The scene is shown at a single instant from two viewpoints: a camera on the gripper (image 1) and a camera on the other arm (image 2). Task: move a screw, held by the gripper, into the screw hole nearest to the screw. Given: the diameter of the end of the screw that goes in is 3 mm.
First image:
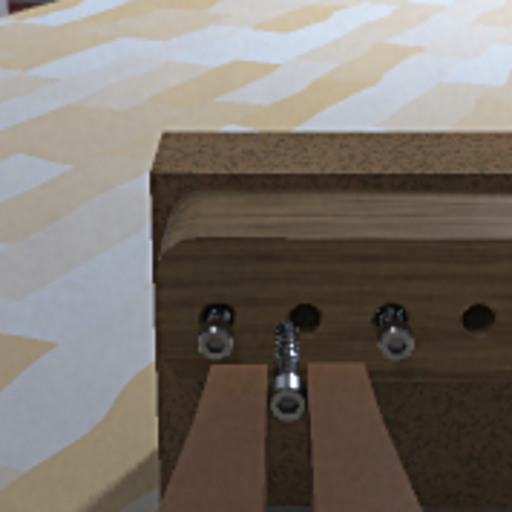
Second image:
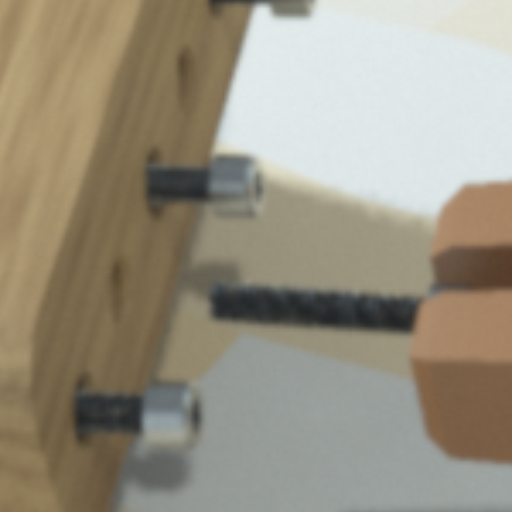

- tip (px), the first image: (286, 330)
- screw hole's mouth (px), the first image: (304, 320)
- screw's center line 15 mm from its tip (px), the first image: (287, 391)
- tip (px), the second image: (212, 301)
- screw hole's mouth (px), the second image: (121, 293)
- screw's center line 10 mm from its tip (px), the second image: (357, 311)
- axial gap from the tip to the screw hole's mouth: 7 mm
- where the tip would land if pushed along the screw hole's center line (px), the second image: (108, 297)
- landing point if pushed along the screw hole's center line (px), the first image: (286, 307)
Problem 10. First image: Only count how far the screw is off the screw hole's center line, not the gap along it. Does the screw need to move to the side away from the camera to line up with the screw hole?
Yes
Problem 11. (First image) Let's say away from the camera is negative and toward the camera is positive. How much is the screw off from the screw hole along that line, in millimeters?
+2 mm
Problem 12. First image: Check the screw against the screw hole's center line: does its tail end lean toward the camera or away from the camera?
away
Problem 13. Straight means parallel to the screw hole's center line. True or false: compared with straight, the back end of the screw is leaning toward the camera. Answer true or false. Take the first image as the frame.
false
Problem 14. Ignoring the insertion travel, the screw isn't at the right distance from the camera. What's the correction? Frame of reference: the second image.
Move it farther from the camera.
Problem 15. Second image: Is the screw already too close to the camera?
Yes
